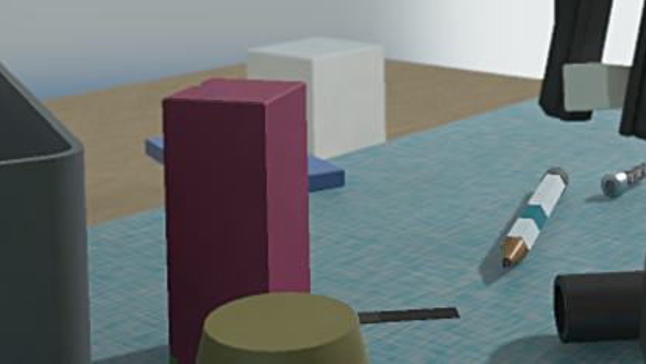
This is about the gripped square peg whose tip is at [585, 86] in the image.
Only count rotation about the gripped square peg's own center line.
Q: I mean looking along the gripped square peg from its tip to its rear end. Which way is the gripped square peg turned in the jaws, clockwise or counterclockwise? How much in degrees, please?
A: counterclockwise, 14.7°
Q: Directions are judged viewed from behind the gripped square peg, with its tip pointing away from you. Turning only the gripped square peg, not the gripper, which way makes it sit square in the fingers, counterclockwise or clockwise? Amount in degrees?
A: counterclockwise, 14.7°
